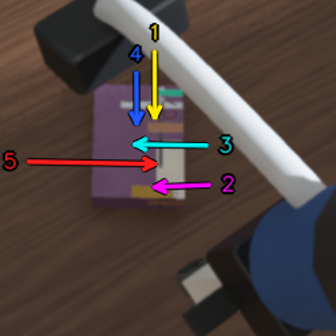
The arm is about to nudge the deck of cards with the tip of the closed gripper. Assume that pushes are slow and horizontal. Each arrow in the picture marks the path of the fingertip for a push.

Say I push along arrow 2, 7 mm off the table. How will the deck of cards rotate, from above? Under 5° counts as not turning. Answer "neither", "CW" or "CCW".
CW
